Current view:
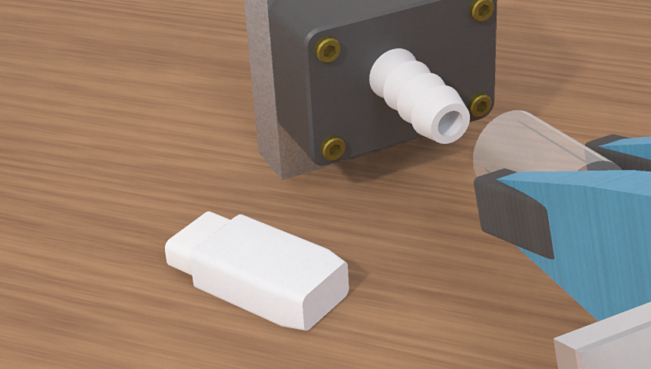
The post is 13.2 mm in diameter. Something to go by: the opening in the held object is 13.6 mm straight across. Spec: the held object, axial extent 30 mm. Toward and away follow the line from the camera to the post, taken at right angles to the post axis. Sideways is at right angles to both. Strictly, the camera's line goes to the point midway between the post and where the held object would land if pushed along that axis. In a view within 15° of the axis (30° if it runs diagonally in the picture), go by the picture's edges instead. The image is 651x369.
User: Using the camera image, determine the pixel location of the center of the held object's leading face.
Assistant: (507, 149)
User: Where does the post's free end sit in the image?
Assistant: (450, 123)
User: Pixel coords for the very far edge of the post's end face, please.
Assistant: (462, 134)
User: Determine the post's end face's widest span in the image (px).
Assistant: 45 px
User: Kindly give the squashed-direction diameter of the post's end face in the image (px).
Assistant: 33 px
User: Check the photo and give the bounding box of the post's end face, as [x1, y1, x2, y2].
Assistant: [431, 103, 469, 143]
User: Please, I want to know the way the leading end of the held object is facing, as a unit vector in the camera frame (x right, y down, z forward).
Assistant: [-0.44, -0.38, 0.81]
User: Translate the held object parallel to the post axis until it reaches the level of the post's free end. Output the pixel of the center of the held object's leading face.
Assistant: (471, 118)
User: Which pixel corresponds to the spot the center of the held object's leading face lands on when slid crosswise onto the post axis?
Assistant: (486, 155)
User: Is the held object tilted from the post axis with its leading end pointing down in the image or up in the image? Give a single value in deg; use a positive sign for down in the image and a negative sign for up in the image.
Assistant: 5
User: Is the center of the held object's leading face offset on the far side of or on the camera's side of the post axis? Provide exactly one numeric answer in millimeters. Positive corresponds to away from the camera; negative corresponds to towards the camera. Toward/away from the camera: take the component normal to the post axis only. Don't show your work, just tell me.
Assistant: 3.9
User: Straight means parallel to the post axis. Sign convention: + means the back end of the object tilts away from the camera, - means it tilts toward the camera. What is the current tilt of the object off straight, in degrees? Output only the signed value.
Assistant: -4
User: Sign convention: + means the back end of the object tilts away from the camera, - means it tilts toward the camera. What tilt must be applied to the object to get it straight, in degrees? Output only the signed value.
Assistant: +4
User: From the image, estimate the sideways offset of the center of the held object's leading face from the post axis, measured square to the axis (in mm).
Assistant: 5.7 mm
